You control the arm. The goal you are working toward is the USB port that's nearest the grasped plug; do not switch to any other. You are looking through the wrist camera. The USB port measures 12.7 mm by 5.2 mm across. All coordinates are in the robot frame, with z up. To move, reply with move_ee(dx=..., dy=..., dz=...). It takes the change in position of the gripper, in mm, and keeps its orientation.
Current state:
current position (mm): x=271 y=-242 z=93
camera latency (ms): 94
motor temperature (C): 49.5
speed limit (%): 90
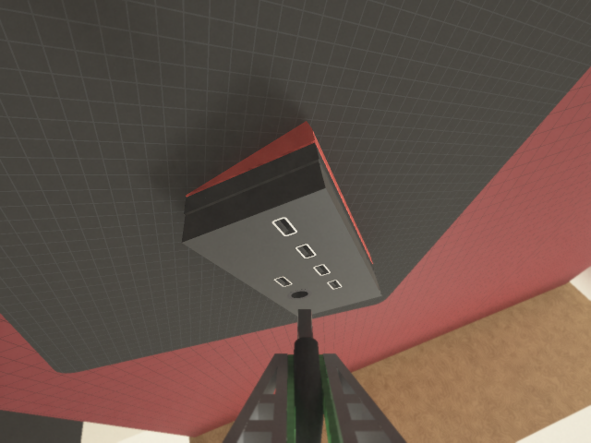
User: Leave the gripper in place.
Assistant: move_ee(dx=0, dy=0, dz=0)
